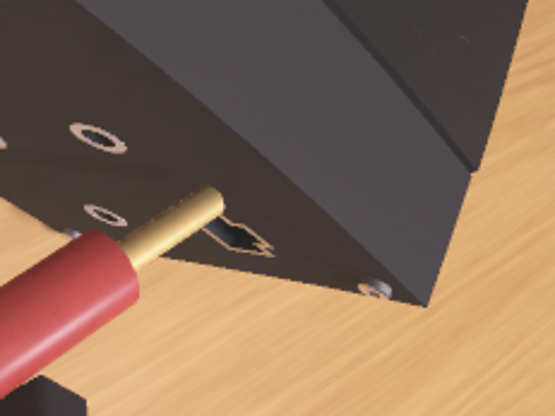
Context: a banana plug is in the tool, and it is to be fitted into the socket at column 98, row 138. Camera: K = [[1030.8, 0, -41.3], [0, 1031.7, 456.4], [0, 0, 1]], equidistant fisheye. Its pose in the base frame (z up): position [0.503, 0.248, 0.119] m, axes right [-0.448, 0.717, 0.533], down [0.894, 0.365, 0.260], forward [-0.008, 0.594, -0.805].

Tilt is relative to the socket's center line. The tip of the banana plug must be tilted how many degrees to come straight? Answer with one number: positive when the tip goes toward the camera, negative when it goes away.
+24°
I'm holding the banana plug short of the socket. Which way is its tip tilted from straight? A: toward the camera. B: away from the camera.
B
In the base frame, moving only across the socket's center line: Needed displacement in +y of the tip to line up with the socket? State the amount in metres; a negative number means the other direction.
-0.009
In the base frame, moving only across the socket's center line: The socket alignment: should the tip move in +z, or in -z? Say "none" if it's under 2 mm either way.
-z
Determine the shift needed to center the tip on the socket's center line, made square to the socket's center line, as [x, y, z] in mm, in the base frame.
[0.7, -9.2, -13.9]
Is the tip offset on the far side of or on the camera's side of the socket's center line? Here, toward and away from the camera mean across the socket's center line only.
Camera's side
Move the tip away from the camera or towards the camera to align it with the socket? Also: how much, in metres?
0.005 m away
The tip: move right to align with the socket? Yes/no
No
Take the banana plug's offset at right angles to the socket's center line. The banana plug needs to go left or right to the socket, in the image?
Left
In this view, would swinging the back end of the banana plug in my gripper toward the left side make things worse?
Yes
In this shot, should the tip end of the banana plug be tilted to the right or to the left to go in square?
It should be tilted to the left.
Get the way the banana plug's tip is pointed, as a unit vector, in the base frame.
[-0.85, 0.53, 0.03]
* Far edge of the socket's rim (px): (96, 143)
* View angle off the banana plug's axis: 53 deg
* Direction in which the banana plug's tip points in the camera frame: [0.77, -0.56, 0.30]
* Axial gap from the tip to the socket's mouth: 0.003 m
